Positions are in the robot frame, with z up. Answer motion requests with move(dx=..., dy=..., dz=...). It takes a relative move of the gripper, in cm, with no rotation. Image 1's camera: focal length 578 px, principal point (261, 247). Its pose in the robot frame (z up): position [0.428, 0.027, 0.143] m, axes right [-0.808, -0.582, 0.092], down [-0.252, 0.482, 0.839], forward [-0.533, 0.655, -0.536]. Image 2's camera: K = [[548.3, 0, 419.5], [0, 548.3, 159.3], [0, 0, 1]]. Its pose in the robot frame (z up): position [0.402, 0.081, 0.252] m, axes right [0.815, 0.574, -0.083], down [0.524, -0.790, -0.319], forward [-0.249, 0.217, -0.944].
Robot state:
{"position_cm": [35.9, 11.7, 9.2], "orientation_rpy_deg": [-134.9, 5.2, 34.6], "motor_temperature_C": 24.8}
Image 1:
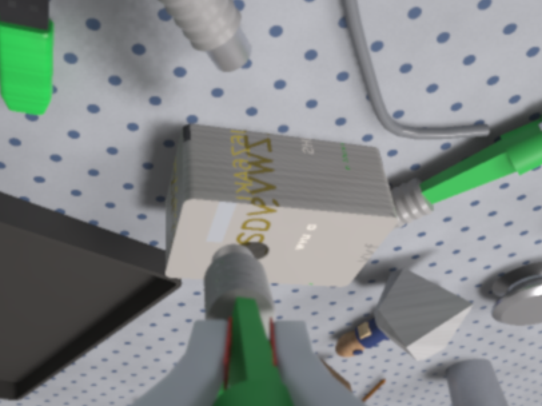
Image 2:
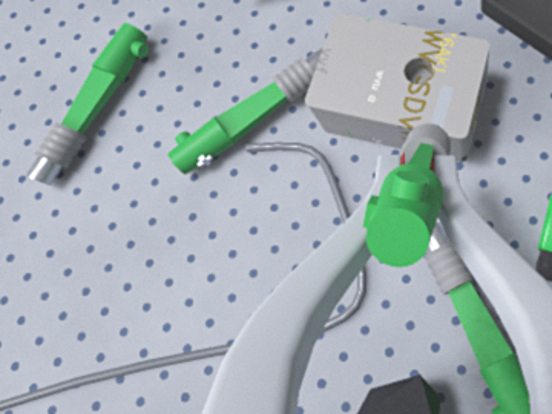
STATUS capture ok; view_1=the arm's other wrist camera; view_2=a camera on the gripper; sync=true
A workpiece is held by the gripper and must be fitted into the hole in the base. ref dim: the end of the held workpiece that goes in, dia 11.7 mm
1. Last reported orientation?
[-134.9, 5.2, 34.6]
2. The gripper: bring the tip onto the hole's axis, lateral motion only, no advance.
move(dx=-3.2, dy=3.3, dz=0.0)
